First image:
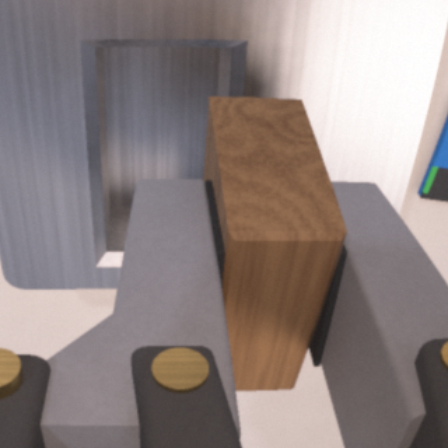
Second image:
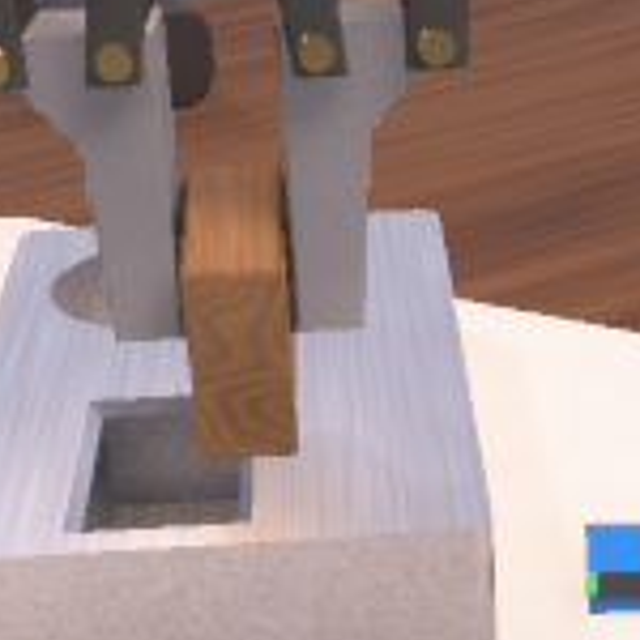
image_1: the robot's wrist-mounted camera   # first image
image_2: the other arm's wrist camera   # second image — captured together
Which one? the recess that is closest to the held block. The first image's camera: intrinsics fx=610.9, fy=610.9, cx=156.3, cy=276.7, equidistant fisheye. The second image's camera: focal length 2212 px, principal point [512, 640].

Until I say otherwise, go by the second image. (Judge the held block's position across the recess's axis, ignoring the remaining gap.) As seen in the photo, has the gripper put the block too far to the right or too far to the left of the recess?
It has put it too far to the right.
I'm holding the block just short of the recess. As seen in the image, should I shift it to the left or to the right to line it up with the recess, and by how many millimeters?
To the left, 12.5 mm
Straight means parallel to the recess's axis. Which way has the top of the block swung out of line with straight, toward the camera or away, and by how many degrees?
Toward the camera, 7°
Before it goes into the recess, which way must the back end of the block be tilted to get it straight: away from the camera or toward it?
The back end must be tilted 7° away from the camera.
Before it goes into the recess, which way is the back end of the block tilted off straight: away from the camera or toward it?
The back end is tilted 7° toward the camera.
